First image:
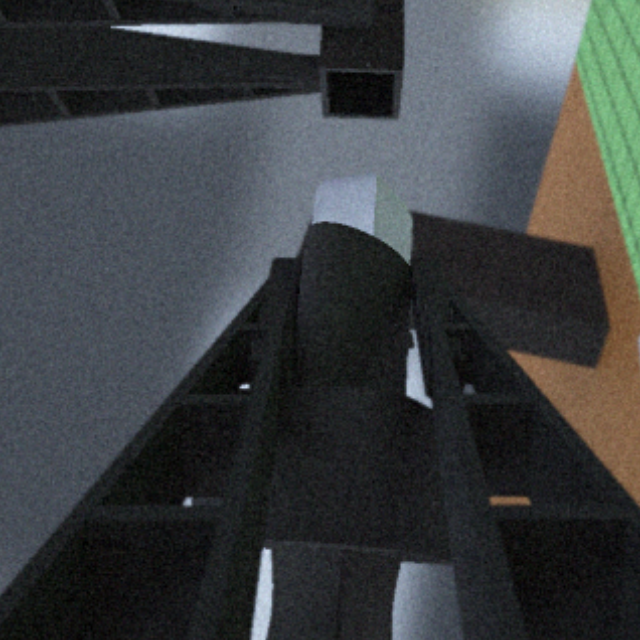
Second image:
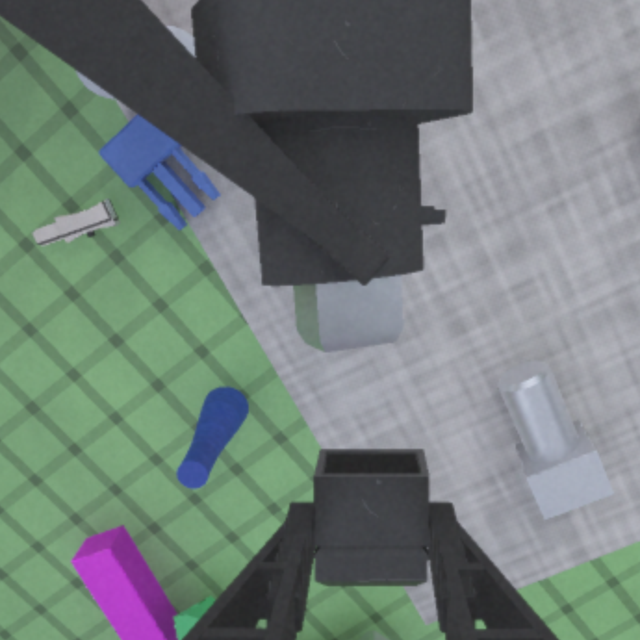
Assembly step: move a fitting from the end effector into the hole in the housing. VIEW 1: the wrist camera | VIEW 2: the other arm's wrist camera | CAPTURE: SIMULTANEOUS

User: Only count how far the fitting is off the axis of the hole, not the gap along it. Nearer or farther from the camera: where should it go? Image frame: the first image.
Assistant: farther
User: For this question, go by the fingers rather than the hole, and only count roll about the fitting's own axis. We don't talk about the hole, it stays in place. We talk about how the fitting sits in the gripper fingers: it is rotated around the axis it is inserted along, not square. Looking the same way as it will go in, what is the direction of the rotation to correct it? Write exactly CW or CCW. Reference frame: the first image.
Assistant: CW
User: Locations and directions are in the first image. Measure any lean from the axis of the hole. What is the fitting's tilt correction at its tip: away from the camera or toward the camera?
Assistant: The tip needs 3° toward the camera.
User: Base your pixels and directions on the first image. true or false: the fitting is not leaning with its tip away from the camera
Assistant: false
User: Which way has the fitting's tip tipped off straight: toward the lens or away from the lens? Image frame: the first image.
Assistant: Away from the lens, by 3°.
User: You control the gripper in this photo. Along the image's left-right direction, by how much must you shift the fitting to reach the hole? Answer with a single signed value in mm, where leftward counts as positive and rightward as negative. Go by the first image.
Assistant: +1.8 mm
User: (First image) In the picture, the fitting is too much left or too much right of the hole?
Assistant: Too much right
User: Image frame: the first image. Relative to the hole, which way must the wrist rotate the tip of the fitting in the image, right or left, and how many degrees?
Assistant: Left, 2 degrees
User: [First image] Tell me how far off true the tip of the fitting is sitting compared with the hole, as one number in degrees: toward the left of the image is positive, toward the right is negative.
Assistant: -2°
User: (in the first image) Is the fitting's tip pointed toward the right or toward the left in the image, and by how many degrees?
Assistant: Toward the right, 2°
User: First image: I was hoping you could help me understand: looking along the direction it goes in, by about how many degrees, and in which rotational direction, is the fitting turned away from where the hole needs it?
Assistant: 26° counterclockwise
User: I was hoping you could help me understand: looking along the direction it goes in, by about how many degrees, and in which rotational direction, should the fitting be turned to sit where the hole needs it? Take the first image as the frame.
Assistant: 26° clockwise
